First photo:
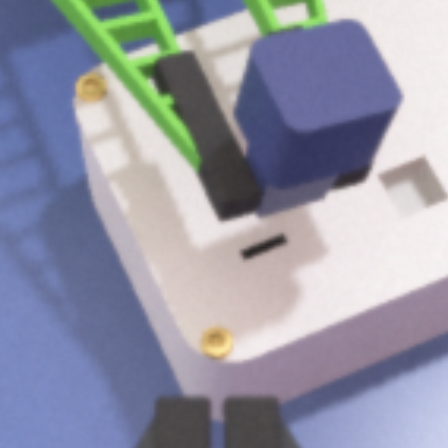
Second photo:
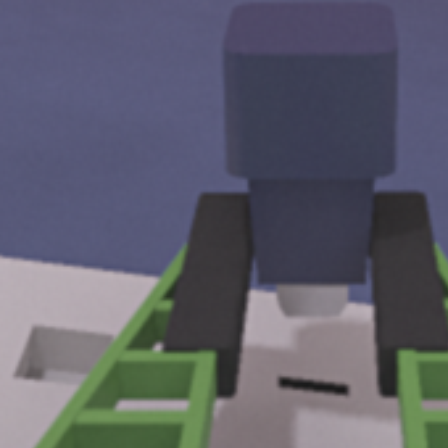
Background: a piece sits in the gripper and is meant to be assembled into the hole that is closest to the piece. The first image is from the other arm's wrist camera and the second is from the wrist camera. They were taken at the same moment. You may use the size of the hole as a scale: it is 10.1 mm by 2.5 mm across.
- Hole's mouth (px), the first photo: (263, 247)
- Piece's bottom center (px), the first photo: (275, 211)
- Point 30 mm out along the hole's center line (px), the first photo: (271, 170)
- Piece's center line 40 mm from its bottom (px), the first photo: (324, 80)
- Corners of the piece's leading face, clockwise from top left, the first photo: (256, 213), (290, 204), (293, 210), (259, 219)
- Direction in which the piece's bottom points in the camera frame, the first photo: [-0.17, 0.40, 0.90]
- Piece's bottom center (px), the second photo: (312, 313)
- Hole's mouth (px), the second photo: (313, 386)
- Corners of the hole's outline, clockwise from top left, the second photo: (278, 375), (348, 384), (349, 396), (278, 387)
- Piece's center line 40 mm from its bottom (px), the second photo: (311, 39)
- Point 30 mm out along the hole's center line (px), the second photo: (350, 195)
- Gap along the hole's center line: 11.9 mm
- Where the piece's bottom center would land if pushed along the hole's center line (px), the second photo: (298, 387)
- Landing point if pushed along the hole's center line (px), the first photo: (272, 240)
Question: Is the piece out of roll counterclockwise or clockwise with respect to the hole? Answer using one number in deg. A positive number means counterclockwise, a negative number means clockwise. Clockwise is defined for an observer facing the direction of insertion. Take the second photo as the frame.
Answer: -2
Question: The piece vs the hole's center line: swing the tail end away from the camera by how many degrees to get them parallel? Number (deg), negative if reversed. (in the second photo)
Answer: 1
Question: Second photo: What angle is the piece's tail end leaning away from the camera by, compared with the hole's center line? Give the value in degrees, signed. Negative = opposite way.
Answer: -1
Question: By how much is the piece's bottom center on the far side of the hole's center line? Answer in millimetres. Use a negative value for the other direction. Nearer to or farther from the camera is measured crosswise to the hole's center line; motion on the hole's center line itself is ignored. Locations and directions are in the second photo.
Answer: -1.0
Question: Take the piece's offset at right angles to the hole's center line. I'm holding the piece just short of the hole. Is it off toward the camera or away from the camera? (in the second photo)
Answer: It's off toward the camera.
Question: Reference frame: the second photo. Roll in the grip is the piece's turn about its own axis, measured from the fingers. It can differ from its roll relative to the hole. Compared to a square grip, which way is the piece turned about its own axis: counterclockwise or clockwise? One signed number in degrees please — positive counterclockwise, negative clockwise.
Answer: 0
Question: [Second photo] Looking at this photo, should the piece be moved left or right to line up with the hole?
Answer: It should be moved right.
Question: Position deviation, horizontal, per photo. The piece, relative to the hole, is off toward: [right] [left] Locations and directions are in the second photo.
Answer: Left
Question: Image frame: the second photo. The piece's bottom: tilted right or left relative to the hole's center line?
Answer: Right
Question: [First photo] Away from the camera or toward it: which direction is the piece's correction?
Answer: Toward the camera.
